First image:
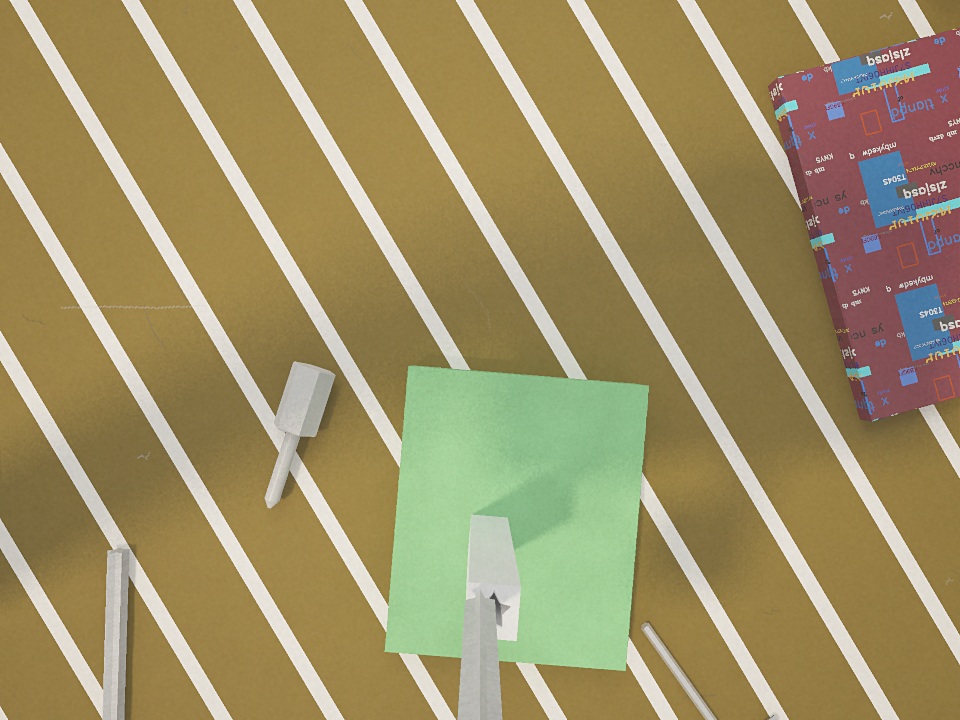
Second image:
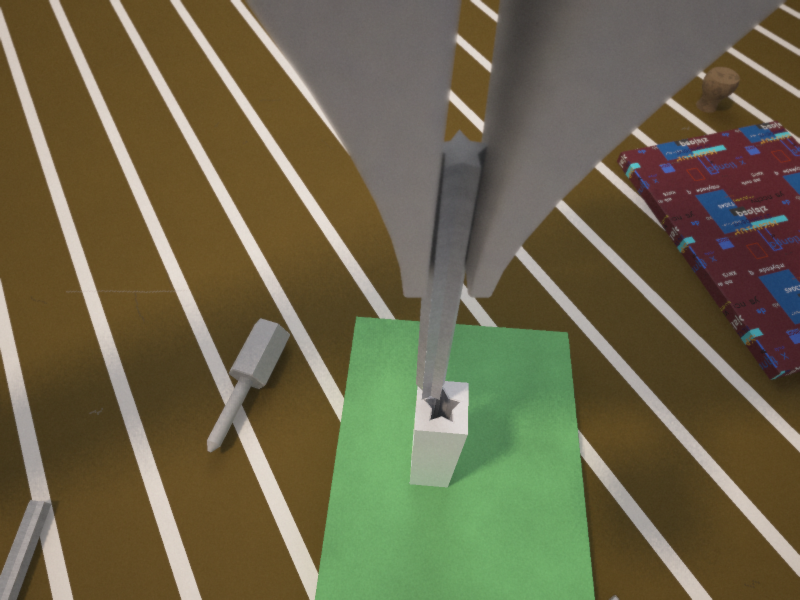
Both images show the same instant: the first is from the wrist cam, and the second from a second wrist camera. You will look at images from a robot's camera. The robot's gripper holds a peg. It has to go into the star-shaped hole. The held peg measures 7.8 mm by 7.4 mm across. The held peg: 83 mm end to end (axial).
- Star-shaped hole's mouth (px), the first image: [492, 611]
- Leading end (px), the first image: [480, 604]
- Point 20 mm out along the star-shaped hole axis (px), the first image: [495, 651]
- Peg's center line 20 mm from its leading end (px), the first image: [480, 644]
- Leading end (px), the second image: [430, 388]
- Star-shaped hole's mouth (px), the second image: [442, 405]
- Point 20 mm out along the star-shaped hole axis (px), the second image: [448, 376]
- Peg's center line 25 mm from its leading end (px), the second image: [435, 346]
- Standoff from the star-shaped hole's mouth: 3.8 mm
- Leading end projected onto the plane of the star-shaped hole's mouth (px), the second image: [429, 393]
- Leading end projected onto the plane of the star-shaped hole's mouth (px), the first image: [479, 598]
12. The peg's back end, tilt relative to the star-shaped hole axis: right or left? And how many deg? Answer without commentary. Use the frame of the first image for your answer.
0 deg
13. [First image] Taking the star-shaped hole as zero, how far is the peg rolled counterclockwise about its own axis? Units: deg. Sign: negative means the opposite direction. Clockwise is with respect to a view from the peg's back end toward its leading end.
5
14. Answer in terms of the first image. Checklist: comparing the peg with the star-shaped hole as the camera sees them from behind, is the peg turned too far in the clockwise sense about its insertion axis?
No
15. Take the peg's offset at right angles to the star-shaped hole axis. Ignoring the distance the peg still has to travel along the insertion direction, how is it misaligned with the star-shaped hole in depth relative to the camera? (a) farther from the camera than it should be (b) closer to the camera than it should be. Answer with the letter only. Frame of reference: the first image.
b
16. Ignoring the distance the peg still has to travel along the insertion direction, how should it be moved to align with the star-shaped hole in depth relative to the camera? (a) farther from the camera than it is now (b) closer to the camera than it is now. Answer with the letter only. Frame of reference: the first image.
a
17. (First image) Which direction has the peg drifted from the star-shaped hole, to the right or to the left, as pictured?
It has drifted to the left.
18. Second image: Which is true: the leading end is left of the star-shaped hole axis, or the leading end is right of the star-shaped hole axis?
Left
